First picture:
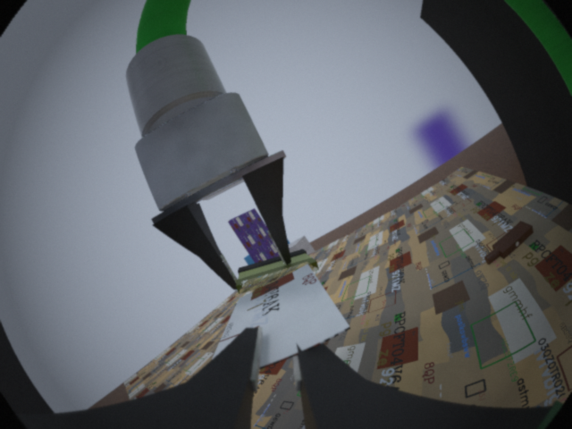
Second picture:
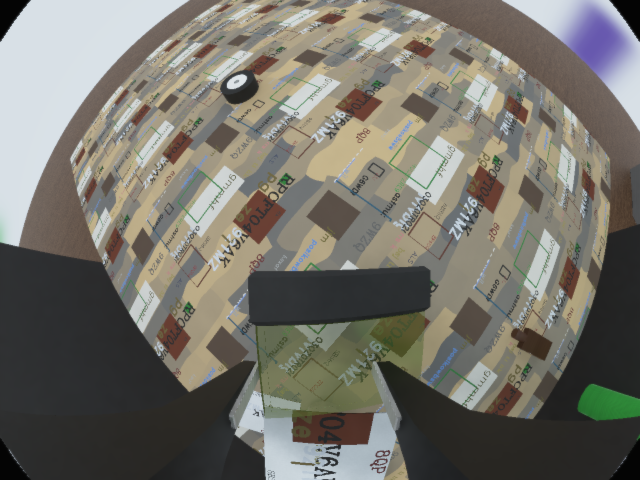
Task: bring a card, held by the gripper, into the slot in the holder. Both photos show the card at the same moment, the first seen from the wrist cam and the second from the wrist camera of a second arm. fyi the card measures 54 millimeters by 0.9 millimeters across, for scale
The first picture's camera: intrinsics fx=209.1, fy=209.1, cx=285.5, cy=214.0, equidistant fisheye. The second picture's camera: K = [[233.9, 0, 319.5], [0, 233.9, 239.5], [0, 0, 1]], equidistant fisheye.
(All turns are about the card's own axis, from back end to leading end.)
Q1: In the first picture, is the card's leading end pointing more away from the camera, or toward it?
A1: Away

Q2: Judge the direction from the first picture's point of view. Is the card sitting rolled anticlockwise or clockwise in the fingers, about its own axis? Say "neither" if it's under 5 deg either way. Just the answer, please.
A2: Anticlockwise

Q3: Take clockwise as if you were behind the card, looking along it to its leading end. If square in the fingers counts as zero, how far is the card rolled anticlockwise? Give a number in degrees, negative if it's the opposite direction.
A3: 27
